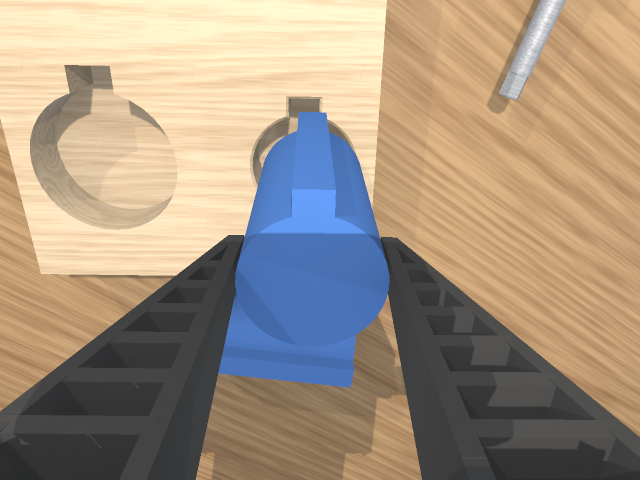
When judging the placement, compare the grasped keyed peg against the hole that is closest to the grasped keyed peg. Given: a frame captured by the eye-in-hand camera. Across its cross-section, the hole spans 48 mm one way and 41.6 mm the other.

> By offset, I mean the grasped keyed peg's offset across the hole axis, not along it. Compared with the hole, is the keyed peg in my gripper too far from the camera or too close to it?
It's too far from the camera.
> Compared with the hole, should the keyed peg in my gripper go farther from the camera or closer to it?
It should go closer to the camera.
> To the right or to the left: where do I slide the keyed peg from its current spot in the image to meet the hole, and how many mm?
To the left, 3.4 mm
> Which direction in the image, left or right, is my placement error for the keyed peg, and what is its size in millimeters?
Right, 3.4 mm
